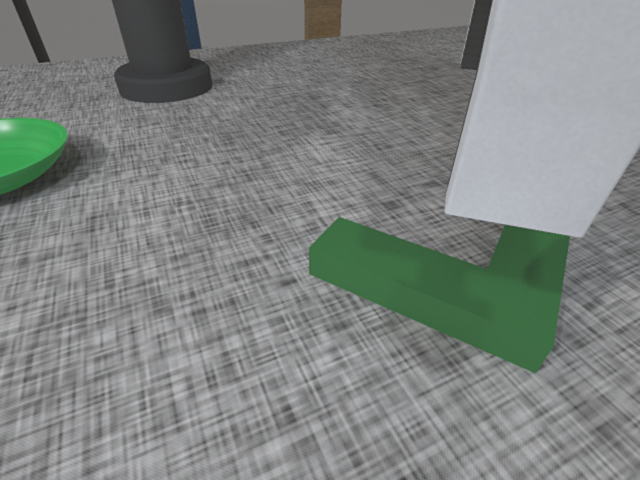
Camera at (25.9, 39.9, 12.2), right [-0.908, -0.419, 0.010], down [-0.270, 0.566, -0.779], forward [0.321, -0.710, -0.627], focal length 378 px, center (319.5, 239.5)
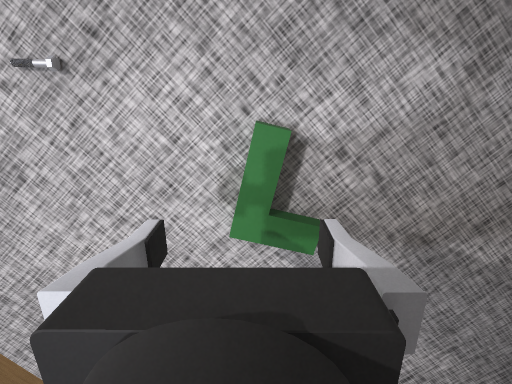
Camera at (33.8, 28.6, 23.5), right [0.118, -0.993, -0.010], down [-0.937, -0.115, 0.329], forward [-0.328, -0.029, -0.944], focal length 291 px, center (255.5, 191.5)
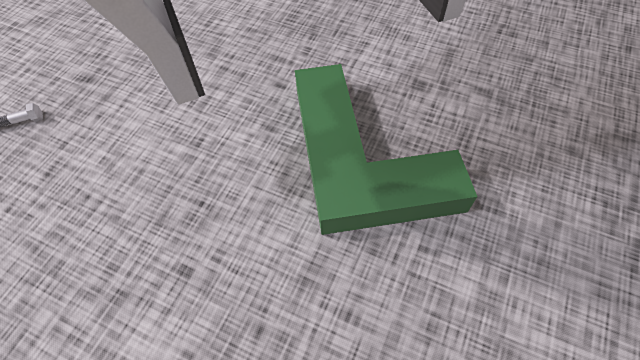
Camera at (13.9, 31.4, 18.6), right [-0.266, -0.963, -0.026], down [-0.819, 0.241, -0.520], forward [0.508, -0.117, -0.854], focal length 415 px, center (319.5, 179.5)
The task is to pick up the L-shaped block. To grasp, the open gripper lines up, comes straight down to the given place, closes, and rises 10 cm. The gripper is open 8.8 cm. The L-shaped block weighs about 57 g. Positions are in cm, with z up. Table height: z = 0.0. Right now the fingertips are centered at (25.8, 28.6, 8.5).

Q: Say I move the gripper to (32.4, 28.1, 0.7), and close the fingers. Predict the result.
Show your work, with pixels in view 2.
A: Open fingertips: (205, 111) and (322, 110)
Their height above the table: 0.7 cm
Way in: clear.
The fingers overlap it by 0.9 cm from their tips.
They only catch its edge, so the first finger pushes it aside.
Answer: A finger catches its edge, and pushes it aside.

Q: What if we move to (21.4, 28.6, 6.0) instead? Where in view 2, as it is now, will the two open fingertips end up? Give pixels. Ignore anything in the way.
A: (174, 275) and (298, 275)

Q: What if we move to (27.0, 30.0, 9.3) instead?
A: (134, 219) and (299, 219)

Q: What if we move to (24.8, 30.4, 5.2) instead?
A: (154, 223) and (280, 223)

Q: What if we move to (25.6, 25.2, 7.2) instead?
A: (225, 235) and (366, 235)

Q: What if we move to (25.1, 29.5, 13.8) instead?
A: (103, 310) and (318, 310)

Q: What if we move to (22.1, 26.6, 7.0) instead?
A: (201, 278) and (333, 278)

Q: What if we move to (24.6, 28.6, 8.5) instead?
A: (165, 254) and (314, 254)

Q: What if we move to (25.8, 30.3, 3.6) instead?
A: (162, 202) and (282, 202)
